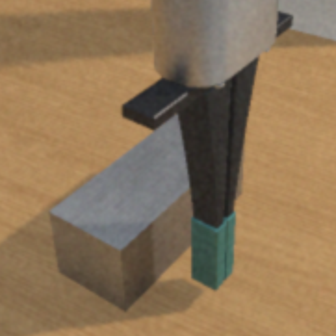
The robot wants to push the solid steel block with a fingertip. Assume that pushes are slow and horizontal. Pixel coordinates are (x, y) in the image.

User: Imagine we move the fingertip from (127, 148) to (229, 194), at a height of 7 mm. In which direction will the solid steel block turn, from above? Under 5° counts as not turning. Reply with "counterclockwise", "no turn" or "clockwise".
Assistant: clockwise
